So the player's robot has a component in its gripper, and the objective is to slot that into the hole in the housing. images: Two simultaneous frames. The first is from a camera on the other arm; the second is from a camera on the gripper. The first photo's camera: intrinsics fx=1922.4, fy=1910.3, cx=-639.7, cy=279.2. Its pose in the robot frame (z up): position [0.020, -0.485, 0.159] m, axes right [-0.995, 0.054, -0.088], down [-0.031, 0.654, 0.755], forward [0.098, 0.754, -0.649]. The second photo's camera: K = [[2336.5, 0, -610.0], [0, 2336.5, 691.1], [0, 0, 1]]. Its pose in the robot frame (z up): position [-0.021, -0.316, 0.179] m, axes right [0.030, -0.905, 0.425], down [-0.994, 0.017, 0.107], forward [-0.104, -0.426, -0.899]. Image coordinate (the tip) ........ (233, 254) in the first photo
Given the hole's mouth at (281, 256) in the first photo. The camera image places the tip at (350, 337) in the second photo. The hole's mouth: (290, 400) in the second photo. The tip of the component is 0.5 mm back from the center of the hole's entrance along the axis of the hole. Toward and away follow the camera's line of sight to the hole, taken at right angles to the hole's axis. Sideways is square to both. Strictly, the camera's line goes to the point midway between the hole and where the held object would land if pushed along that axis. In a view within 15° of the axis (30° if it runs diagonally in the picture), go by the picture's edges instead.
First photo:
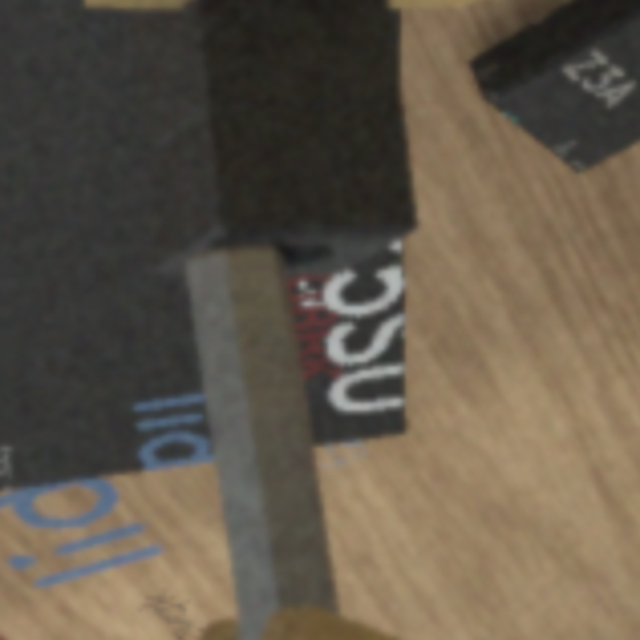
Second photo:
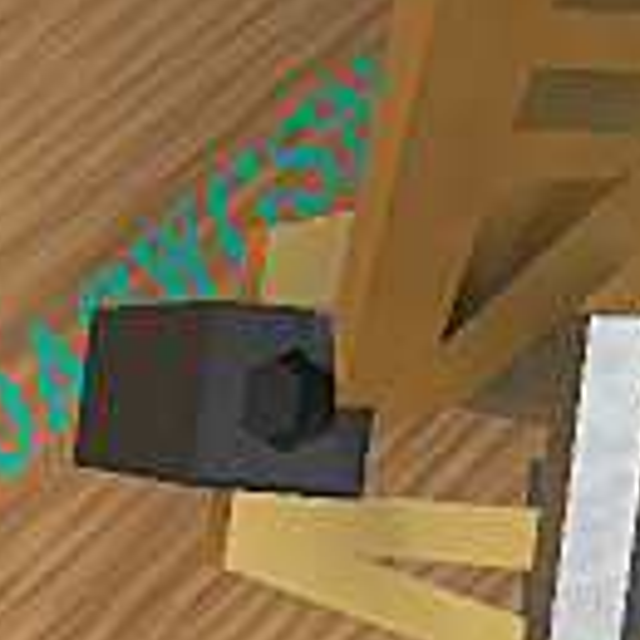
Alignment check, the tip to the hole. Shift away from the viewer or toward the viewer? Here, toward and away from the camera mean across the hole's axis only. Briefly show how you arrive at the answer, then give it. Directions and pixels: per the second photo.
The second photo: tip at (350, 337), hole at (290, 400)
The first photo: tip at (233, 254), hole at (281, 256)
Let g be the gap along the axis, d the offset away from the second photo's camera, and s the offset downward in the second photo
s ≈ -3.3 mm
In the second photo it looks 2.5 mm out along the axis: 0.33 g + 0.94 d + 0.04 s = 2.5
In the first photo it looks -0.4 mm out along the axis: 0.97 g - 0.22 d + 0.08 s = -0.4
Solving: g = 0.5 mm, d = 2.6 mm
=> toward
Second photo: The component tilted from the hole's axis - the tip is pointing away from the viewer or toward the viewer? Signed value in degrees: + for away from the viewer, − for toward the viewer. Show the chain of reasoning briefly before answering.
If it were straight, the component would be seen about 20° from end-on
It's seen about 19° from end-on
Its tail end leans 20 - 19 = 1° toward the viewer, so its tip points away from the viewer
=> +1
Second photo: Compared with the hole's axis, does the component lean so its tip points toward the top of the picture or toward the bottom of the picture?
up
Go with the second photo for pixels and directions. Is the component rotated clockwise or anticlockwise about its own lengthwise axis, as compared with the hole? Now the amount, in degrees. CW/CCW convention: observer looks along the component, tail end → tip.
anticlockwise, 3°
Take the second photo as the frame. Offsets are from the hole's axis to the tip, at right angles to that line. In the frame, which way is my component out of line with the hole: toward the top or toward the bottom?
top
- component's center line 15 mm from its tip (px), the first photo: (279, 553)
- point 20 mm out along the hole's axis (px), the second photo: (455, 410)
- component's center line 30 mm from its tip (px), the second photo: (620, 378)
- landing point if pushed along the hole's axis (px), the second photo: (346, 337)
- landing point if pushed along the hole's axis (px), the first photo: (232, 244)
